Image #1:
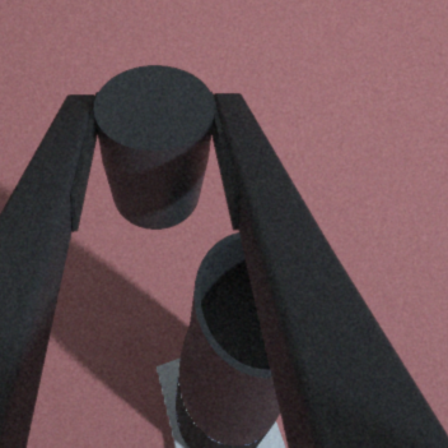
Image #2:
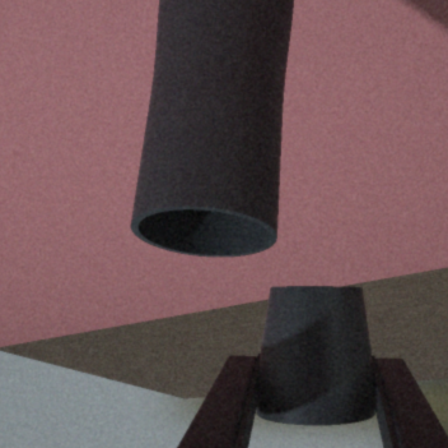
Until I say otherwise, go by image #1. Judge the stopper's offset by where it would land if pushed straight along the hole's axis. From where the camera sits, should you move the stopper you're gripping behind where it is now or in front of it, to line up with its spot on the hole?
In front

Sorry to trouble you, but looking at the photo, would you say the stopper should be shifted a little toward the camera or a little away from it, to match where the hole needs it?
toward

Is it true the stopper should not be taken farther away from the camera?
Yes

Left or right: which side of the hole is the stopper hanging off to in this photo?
left

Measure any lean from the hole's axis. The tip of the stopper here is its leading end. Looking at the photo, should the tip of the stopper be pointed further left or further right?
It should be pointed further left.

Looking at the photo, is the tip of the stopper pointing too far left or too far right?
It's pointing too far right.

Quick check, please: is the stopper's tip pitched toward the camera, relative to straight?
Yes
